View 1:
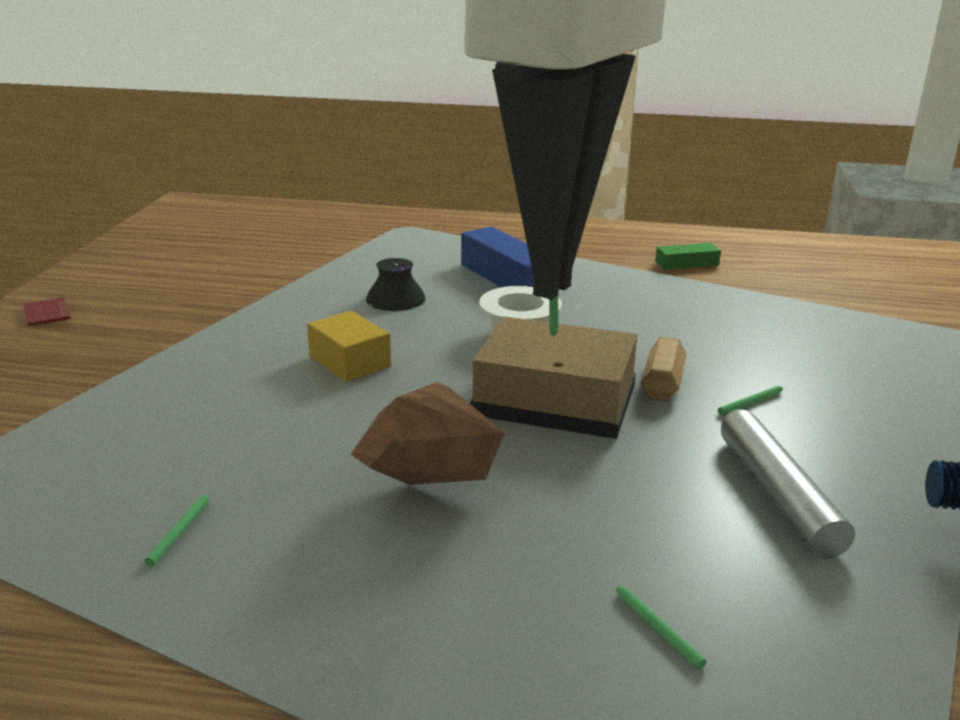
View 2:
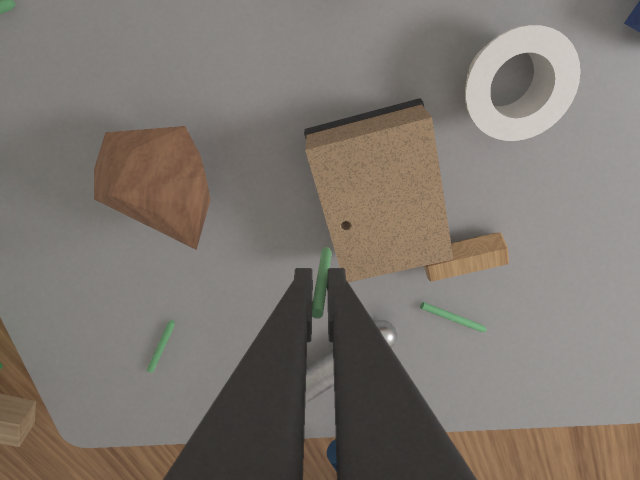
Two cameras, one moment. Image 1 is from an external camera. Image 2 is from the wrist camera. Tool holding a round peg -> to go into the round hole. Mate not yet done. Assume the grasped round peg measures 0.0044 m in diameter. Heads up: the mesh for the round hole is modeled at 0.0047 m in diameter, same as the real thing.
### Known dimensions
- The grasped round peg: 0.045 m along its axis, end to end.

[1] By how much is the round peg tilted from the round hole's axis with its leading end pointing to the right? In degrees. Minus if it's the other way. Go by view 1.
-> +2

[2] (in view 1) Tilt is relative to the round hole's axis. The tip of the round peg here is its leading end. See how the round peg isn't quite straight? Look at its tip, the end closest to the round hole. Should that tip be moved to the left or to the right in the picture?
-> Left

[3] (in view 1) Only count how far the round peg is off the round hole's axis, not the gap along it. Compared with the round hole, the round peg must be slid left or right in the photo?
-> Right

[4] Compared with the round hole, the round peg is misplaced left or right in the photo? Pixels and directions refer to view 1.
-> Left

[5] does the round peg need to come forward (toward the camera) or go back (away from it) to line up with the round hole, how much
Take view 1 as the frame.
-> back, 9 mm

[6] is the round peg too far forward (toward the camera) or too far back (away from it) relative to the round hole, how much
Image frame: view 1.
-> too far forward, 9 mm

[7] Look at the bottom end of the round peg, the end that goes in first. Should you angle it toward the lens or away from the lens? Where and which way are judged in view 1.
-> toward

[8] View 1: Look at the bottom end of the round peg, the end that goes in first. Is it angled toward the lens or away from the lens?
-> away
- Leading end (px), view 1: (553, 334)
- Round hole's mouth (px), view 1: (558, 364)
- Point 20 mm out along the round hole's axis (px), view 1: (560, 327)
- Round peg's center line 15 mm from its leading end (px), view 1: (553, 306)
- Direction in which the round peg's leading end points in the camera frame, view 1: [0.04, 0.85, 0.52]
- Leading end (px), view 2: (326, 249)
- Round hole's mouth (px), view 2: (345, 226)
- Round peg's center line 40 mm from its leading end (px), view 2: (318, 305)
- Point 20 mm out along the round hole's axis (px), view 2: (348, 247)
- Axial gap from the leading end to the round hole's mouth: 20 mm
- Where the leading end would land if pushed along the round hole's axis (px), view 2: (326, 228)
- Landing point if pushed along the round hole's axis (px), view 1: (551, 372)

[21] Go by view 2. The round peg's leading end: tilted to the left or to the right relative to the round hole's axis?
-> Right

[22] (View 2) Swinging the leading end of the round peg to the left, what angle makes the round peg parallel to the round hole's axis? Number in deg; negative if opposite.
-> +5
